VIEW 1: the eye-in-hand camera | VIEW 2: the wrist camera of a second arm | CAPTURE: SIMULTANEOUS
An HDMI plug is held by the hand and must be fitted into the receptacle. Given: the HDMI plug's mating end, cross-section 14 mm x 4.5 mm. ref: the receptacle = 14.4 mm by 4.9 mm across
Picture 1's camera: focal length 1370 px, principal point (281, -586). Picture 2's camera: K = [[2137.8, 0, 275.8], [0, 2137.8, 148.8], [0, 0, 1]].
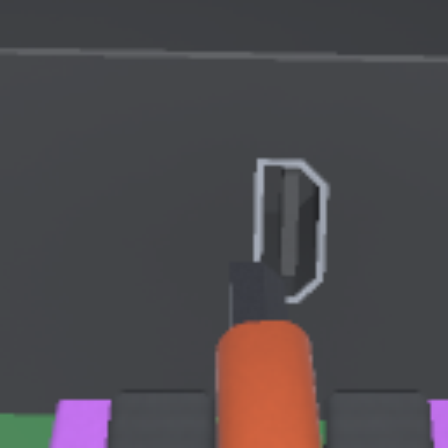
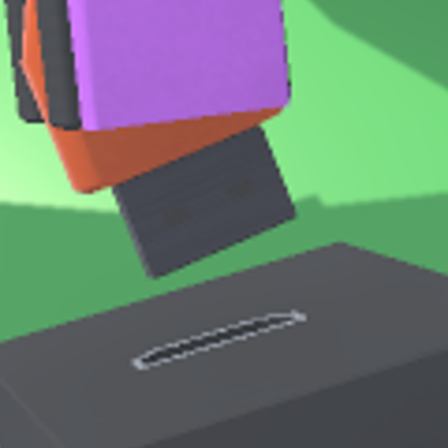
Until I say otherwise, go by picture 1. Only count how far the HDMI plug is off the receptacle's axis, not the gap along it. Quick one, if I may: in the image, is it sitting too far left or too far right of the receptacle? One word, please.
left
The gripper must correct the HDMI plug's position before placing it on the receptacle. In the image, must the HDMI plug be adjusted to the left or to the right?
To the right
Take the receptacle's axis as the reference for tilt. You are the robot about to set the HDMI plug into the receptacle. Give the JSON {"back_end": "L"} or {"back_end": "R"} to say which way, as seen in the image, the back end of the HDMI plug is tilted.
{"back_end": "R"}
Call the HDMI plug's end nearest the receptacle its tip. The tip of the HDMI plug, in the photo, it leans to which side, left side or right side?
left
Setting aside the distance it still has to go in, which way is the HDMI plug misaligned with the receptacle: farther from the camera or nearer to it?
Farther
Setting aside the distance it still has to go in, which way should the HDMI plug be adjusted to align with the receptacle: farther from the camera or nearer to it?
Nearer
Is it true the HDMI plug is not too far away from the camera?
No
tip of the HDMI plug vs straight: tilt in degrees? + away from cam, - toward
+7°
